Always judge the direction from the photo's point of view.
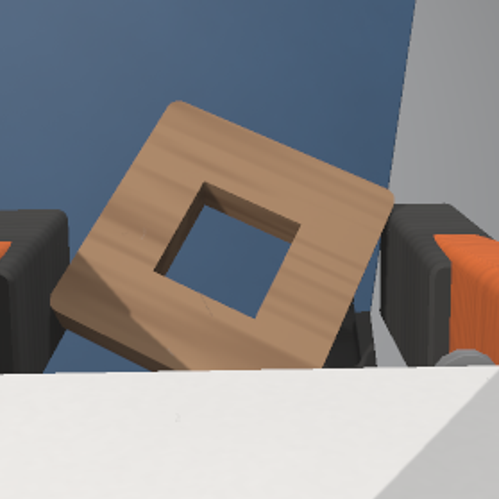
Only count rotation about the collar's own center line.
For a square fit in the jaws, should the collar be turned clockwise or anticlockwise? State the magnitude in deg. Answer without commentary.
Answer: anticlockwise, 26.7°
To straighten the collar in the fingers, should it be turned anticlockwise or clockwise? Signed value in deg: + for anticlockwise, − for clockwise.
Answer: +26.7
